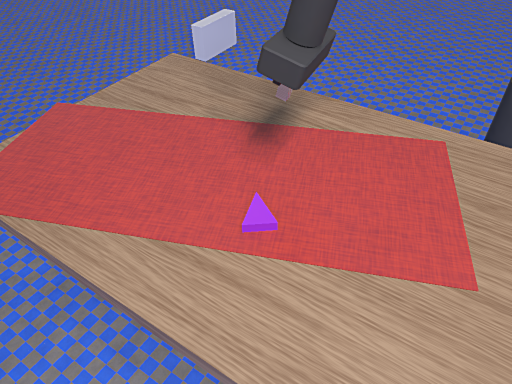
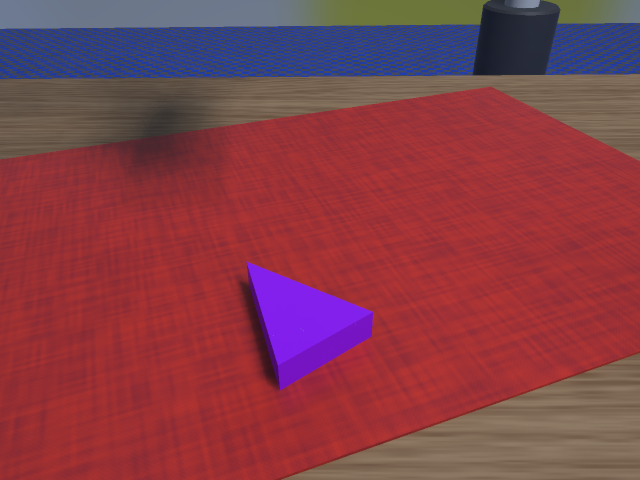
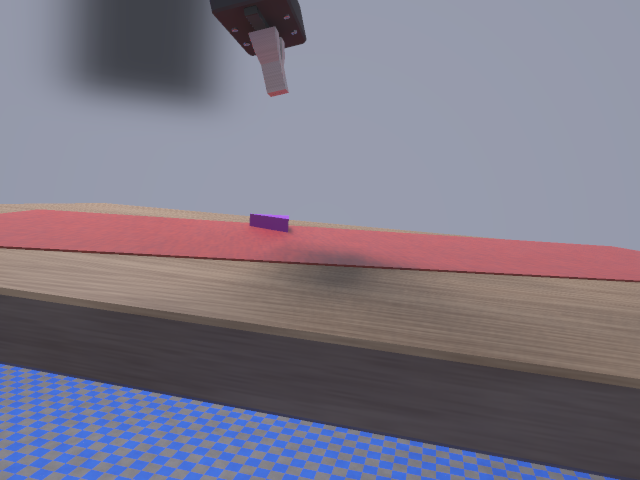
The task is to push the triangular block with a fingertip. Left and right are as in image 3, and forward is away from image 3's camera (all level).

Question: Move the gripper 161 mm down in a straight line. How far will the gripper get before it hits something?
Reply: About 115 mm
